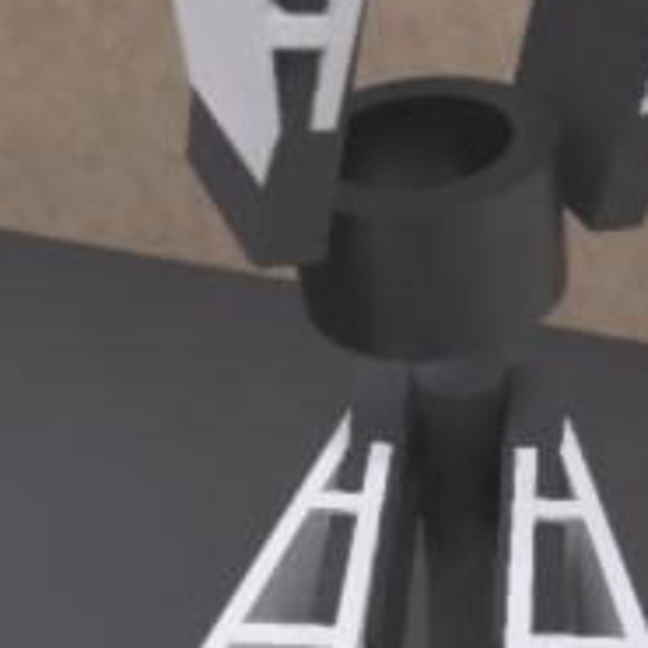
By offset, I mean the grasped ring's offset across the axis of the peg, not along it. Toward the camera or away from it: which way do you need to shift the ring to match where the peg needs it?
Away
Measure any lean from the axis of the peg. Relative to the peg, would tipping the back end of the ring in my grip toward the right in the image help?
Yes
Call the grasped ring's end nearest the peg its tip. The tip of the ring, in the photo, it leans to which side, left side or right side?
right
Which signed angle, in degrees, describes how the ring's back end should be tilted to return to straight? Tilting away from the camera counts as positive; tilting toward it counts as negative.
+3°
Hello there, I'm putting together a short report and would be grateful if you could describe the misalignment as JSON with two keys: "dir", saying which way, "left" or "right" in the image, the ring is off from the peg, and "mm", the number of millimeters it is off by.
{"dir": "left", "mm": 2.4}
